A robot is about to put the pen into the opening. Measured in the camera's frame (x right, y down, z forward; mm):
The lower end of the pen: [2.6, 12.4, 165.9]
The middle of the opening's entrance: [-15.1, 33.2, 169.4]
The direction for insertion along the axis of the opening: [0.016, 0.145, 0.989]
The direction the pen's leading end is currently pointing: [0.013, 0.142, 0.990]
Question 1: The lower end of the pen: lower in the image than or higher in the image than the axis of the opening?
higher

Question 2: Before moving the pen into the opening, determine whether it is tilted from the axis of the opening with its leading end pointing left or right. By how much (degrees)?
0°

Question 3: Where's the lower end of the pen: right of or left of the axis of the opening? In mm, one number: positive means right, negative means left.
18
